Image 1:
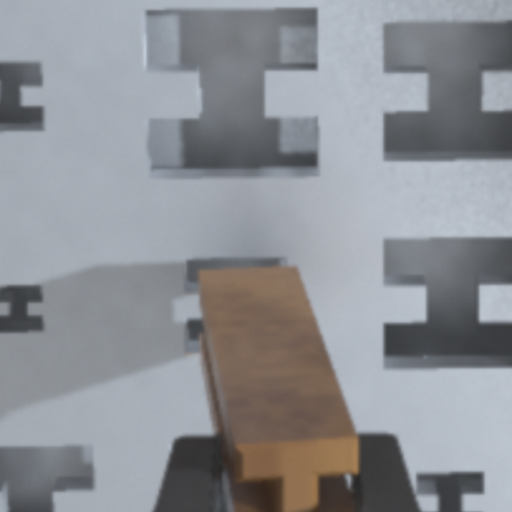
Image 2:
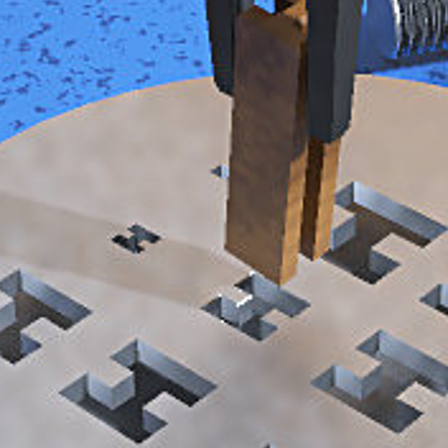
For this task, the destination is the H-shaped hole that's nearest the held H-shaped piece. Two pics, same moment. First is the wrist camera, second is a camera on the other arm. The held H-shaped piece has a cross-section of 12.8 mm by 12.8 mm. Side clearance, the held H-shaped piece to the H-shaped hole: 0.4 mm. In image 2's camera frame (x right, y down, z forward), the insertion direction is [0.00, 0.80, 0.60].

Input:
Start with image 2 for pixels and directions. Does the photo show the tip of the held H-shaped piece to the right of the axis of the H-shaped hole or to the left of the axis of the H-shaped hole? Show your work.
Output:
Leading end at [276, 253], H-shaped hole at [256, 306]
Gap along the axis ≈ 10.9 mm
Pushed straight in, it lands at [276, 302]
Its miss has a component of 19.5 px to the right
Scale that way ≈ 5.66 px/mm
Offset = 19.5 / 5.66 = 3.4 mm
=> right
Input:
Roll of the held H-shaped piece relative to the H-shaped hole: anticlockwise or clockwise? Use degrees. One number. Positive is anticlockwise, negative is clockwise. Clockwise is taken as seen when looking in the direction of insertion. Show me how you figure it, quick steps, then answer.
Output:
Across its leading end, its midline runs from [252, 237] to [300, 269]
Matched to the H-shaped hole, that would run from [252, 237] to [300, 269]
So it's rolled about 0°
=> 0
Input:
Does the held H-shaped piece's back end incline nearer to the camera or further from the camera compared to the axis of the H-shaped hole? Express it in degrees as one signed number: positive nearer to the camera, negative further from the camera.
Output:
7
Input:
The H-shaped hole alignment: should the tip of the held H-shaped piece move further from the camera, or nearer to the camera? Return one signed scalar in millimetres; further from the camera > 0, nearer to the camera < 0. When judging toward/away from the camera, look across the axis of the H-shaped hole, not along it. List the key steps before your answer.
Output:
Image 2: leading end at [276, 253], H-shaped hole at [256, 306]
Image 1: leading end at [247, 311], H-shaped hole at [235, 306]
Let g be the gap along the axis, d the offset away from image 2's camera, and s the offset to the right in image 2
s ≈ 3.5 mm
In image 2 it looks 9.2 mm out along the axis: 0.78 g + 0.62 d = 9.2
In image 1 it looks 0.6 mm out along the axis: 0.33 g - 0.66 d - 0.68 s = 0.6
Solving: g = 11.0 mm, d = 1.0 mm
=> -1.0
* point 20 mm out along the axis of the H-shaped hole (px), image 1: [231, 359]
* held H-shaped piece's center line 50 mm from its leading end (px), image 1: [296, 494]
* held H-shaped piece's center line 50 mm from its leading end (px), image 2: [295, 18]
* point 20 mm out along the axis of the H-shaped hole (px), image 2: [256, 213]
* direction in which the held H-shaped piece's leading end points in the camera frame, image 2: [-0.05, 0.73, 0.68]
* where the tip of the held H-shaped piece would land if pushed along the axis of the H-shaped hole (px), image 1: [248, 284]
